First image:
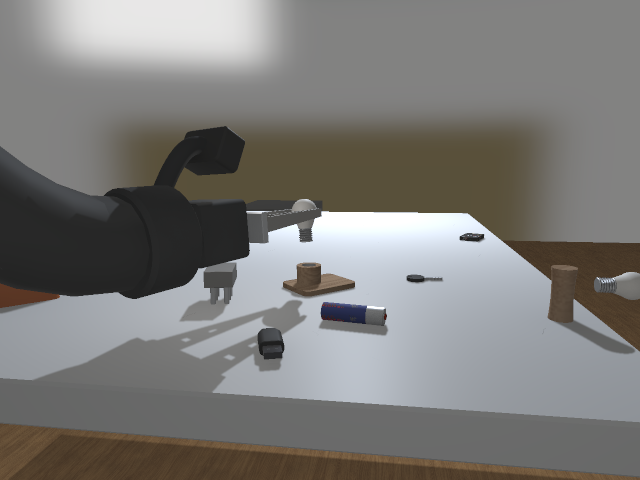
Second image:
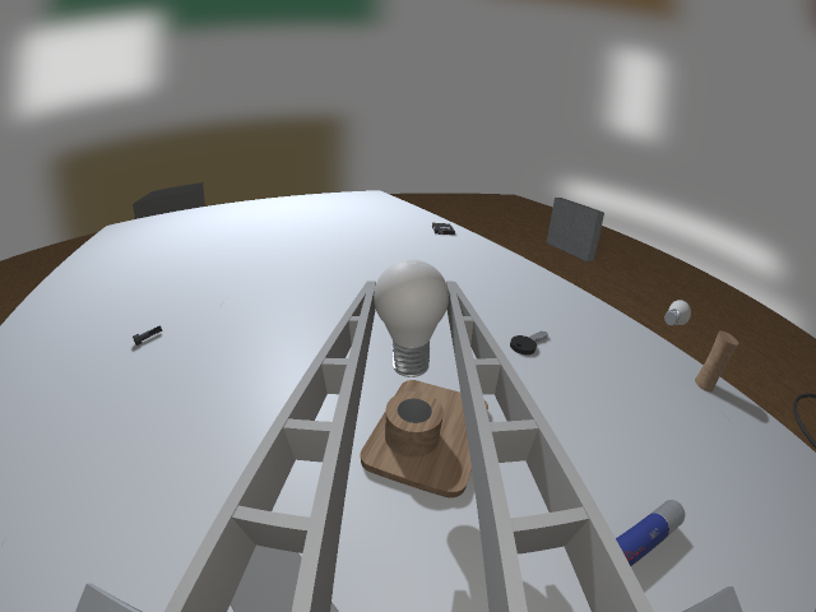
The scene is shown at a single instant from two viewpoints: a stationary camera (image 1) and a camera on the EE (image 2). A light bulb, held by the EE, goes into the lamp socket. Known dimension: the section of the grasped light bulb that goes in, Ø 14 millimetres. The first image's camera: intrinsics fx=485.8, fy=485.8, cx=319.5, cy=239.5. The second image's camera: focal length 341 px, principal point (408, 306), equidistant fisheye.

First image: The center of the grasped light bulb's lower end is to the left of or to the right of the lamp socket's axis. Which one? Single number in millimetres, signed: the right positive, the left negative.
-2.4

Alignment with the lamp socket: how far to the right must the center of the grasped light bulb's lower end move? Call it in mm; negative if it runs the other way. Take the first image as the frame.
2.4

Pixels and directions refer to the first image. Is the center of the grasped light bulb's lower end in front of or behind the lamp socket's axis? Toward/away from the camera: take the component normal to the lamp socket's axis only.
Behind

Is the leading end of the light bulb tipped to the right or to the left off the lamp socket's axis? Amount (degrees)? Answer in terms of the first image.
3° right

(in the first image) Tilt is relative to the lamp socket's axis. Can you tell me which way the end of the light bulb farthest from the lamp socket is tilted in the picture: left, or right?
Left
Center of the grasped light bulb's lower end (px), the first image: (306, 241)
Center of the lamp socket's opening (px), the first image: (308, 264)
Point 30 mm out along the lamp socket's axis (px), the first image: (308, 235)
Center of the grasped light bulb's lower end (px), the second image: (411, 366)
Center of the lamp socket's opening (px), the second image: (414, 410)
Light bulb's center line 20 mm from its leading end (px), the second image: (411, 321)
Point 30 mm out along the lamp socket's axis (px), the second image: (420, 354)
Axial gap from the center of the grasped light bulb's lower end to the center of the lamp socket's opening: 23.7 mm
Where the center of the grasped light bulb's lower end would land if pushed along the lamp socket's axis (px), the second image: (407, 409)
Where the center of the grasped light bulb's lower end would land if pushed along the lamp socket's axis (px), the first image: (306, 264)

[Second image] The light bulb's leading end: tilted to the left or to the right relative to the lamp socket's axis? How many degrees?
4° right

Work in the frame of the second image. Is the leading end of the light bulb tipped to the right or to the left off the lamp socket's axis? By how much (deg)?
4° right
